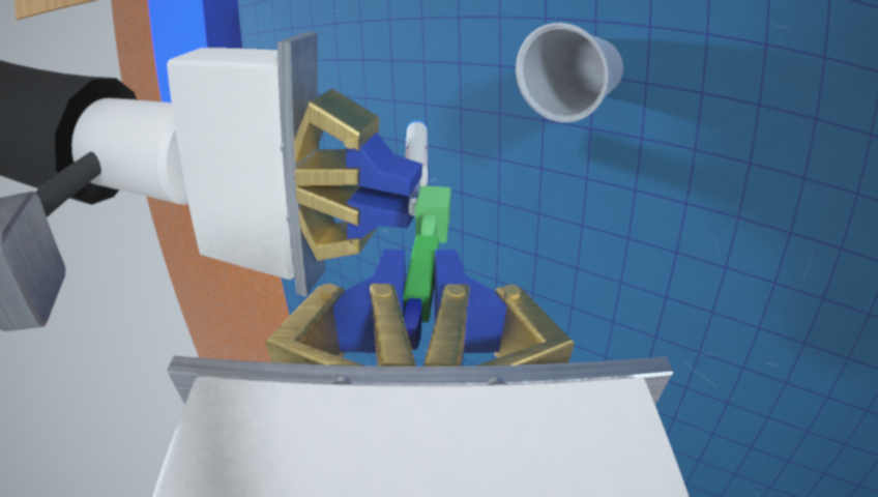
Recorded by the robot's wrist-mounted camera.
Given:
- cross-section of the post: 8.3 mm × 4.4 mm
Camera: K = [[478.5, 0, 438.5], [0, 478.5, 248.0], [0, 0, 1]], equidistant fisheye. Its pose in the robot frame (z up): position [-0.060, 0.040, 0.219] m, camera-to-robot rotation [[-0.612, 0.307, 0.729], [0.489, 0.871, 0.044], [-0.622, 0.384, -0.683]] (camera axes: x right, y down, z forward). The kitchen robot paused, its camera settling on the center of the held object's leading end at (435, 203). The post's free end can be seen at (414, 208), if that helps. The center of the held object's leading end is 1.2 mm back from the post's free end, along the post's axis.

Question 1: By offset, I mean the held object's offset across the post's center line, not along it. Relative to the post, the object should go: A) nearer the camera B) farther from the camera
B

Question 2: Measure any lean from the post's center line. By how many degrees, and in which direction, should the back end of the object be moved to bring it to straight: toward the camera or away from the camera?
3°, toward the camera

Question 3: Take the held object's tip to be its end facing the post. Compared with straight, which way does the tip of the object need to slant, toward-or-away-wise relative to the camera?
Away from the camera

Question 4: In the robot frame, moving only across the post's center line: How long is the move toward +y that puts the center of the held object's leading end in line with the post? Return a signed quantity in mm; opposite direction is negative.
-1.6

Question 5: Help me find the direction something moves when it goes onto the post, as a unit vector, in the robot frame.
[0.44, -0.48, -0.76]

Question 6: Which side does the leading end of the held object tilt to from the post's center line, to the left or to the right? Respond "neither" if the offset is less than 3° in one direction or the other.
Right

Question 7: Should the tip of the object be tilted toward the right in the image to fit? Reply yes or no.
no

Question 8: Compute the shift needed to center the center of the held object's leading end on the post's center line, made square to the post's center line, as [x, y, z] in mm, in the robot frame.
[6.8, -1.6, 5.0]

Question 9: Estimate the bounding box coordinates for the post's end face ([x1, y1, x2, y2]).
[411, 202, 417, 215]

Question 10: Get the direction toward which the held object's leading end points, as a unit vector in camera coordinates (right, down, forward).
[0.09, -0.61, 0.78]

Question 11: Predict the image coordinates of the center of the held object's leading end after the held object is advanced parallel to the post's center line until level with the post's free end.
(435, 201)
